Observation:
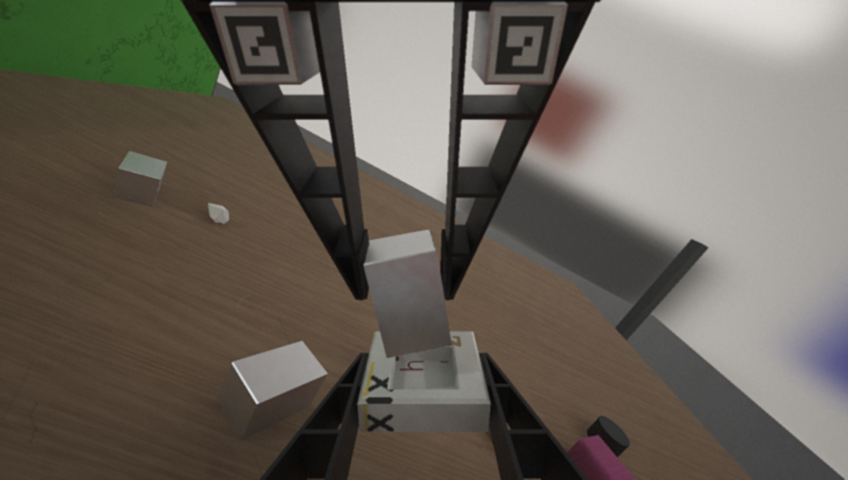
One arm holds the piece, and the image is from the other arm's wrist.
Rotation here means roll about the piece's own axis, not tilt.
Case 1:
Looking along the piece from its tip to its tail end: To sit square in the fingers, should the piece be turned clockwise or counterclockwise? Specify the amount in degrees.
Counterclockwise, 5°

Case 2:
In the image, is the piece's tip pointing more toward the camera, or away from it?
Away
